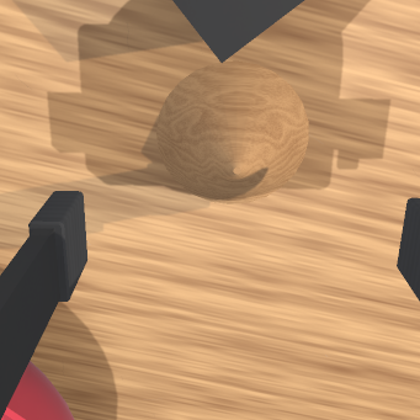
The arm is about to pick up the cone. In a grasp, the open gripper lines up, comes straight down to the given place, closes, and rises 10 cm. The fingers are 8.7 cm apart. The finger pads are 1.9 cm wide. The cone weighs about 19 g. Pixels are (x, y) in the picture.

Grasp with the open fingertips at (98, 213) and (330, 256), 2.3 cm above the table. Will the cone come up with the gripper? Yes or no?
No
